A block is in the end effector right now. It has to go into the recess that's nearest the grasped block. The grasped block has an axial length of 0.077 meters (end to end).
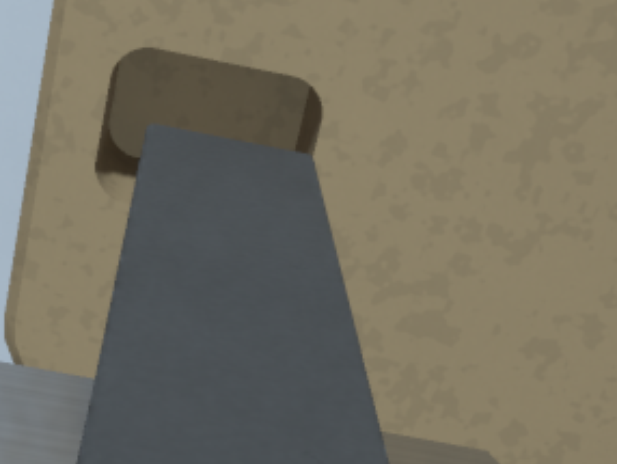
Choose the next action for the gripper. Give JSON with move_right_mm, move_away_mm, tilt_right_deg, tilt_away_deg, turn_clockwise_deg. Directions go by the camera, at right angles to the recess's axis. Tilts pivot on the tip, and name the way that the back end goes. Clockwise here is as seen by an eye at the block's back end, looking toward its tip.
{"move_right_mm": -1.5, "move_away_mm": 0.0, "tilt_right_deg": 0, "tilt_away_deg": 0, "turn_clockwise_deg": 0}
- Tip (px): (220,190)
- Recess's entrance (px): (208,141)
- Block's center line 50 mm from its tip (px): (221,427)
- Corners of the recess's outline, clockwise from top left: (116,40), (330,83), (294,236), (89,196)
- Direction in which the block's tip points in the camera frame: [0.00, -0.36, 0.93]
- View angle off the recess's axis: 15°
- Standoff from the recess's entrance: 19 mm
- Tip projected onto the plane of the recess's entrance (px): (220,141)
